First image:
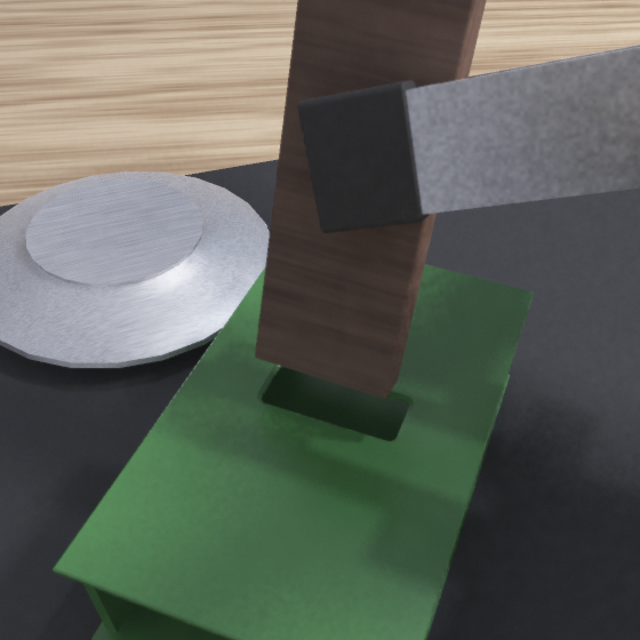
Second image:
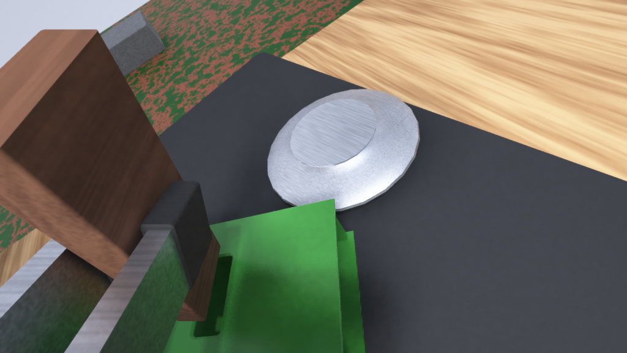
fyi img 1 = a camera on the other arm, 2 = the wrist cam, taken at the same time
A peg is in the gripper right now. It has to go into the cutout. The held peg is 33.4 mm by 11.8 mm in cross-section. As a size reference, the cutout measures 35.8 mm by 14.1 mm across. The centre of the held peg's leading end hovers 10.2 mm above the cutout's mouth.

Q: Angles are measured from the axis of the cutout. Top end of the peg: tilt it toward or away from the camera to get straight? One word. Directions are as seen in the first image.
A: toward
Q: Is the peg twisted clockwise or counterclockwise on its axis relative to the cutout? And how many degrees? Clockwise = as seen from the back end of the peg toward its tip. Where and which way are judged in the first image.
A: clockwise, 1 degree
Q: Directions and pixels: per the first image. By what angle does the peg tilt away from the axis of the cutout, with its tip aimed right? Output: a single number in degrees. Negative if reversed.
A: -8
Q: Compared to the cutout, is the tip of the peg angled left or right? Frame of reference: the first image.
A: Left.
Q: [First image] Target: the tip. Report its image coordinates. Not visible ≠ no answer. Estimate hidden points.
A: (326, 368)
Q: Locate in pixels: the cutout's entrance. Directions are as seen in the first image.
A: (335, 399)
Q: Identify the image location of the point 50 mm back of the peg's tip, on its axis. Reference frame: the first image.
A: (364, 156)
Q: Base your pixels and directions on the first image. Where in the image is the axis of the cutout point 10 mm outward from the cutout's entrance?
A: (336, 372)
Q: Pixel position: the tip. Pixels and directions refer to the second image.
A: (200, 280)
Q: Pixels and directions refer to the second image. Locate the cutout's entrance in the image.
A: (212, 293)
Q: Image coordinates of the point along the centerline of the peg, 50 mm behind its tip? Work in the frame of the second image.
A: (153, 226)
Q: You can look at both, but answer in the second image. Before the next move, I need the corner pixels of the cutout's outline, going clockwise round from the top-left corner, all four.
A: (207, 258), (232, 254), (218, 334), (190, 337)
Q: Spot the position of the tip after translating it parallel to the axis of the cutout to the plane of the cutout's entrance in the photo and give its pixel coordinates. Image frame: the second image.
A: (214, 287)
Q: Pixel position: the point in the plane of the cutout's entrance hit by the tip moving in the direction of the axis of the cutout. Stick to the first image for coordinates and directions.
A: (326, 395)
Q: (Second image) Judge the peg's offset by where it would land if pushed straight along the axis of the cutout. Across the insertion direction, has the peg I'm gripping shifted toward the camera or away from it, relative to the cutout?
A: It has shifted away from the camera.
